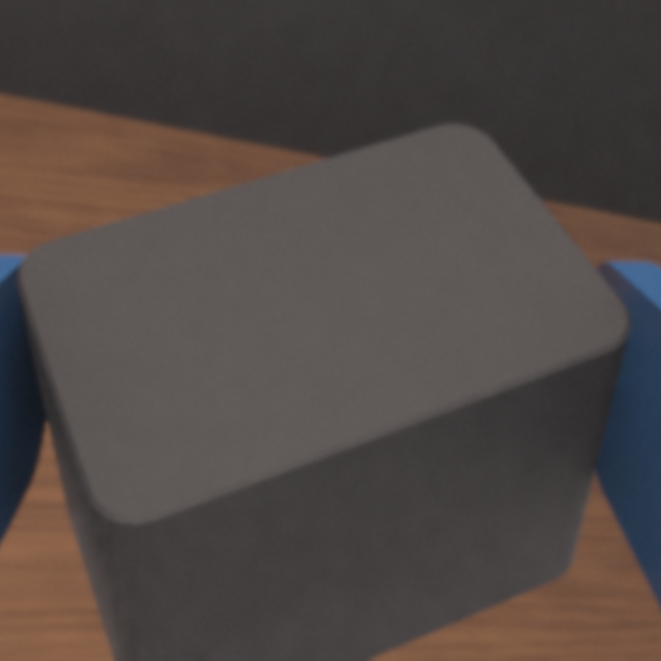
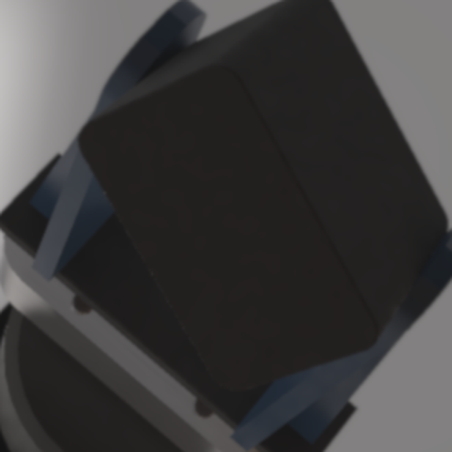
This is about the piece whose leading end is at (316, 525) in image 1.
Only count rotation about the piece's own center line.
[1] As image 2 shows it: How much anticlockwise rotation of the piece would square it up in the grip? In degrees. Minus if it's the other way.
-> 24
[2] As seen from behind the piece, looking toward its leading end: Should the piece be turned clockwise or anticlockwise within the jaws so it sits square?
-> clockwise
